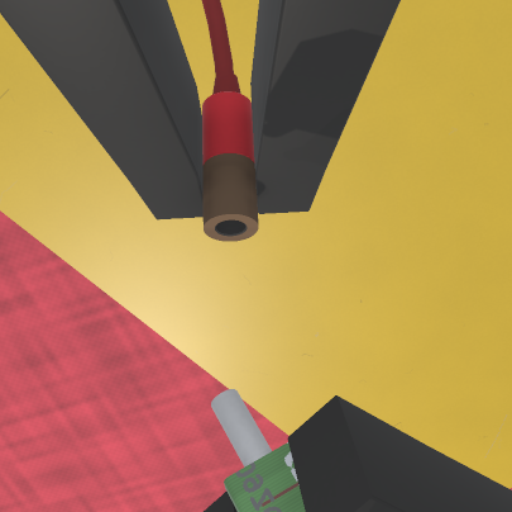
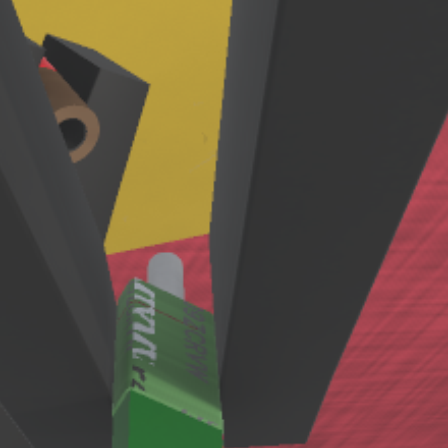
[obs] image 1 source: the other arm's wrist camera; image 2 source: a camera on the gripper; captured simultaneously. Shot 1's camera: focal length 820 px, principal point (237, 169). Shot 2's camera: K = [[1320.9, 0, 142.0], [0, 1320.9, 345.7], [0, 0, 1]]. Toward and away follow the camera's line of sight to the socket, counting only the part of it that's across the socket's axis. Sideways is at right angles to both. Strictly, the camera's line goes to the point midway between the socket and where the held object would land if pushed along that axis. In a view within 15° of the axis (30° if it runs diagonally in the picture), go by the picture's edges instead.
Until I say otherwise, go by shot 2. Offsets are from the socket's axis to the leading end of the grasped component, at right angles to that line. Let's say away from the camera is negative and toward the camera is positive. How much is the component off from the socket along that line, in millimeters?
-2.4 mm

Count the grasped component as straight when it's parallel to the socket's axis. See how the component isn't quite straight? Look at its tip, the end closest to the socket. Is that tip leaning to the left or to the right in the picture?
Right

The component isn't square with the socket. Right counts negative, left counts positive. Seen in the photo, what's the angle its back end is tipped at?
17.0°

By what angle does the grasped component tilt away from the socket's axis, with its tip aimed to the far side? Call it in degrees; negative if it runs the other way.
21.9

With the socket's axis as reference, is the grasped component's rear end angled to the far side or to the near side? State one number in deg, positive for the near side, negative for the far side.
21.9
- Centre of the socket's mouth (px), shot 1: (230, 228)
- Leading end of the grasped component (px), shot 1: (223, 398)
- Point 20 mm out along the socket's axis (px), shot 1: (234, 351)
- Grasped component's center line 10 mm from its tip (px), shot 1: (260, 462)
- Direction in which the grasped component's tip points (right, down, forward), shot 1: [-0.48, -0.66, 0.58]
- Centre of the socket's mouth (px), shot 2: (69, 135)
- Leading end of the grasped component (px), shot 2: (165, 266)
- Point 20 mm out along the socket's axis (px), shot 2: (136, 215)
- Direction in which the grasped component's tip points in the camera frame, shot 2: [0.01, -0.52, 0.85]
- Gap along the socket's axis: 27.4 mm
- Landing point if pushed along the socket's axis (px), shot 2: (71, 153)
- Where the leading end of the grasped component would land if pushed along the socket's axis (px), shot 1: (219, 221)
